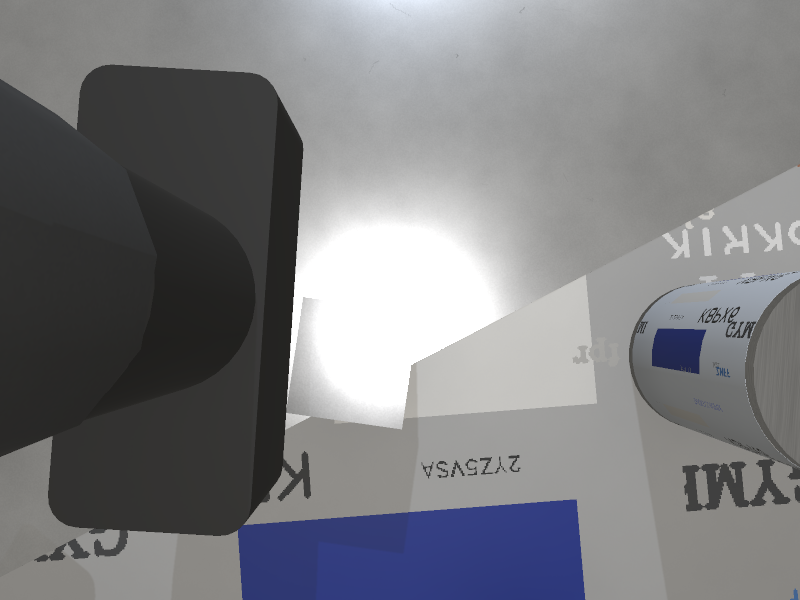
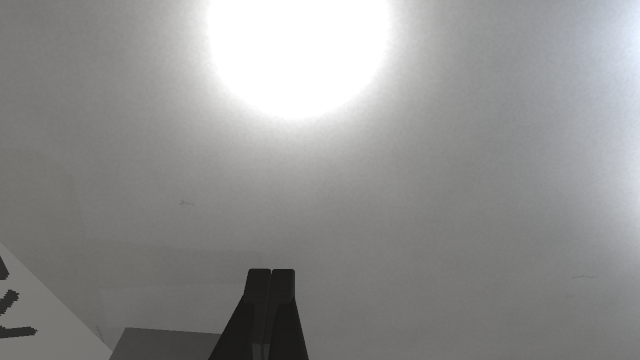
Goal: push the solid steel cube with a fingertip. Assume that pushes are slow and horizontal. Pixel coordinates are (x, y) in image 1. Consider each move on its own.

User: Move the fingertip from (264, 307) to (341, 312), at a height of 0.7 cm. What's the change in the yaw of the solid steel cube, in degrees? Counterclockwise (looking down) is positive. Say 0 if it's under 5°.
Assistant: -20

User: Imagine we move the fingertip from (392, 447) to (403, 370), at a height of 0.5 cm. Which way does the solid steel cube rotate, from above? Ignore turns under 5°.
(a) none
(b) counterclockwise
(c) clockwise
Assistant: b

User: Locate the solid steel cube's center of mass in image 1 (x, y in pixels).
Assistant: (356, 359)

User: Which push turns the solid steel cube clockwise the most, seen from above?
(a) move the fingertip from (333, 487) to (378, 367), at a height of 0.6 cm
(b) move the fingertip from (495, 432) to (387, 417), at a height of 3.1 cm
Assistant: (b)

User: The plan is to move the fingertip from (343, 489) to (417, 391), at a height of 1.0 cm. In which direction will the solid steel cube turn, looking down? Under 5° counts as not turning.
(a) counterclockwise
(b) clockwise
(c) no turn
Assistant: a

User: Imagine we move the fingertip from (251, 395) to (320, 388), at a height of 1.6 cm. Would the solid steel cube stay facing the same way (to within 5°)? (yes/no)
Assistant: no

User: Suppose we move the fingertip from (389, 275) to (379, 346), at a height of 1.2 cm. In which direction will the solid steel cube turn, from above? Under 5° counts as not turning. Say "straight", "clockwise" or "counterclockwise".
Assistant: clockwise

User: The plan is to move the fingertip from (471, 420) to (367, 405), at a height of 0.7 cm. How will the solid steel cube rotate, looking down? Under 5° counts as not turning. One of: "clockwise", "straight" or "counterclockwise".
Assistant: clockwise

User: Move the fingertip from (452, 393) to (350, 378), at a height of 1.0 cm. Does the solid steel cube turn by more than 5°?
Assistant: Yes

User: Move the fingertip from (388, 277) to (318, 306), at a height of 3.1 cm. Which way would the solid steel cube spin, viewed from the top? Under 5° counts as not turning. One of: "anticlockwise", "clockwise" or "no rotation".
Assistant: anticlockwise
